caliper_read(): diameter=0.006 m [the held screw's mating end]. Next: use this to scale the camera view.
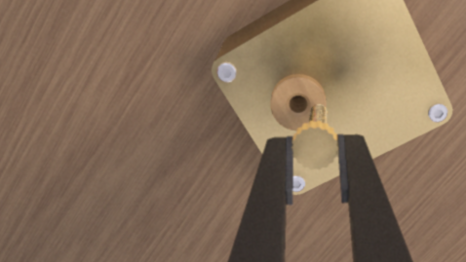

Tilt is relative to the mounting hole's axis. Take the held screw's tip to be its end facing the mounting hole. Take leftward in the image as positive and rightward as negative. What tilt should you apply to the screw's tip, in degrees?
3°
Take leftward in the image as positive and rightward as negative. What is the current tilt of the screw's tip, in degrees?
-3°
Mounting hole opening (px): (298, 105)
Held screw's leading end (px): (318, 111)
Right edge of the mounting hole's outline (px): (307, 105)
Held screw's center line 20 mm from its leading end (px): (316, 133)
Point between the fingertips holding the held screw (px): (315, 141)
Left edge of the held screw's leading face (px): (310, 111)
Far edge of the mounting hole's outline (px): (298, 114)
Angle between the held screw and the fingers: 12°
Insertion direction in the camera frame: [0.03, -0.50, 0.87]
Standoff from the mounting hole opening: 6.7 mm
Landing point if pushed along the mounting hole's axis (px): (318, 105)
